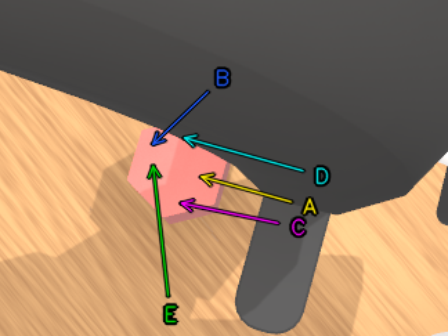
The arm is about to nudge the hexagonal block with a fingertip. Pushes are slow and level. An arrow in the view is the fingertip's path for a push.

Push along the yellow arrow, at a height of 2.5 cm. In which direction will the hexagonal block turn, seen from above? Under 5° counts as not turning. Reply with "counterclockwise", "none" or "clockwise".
none
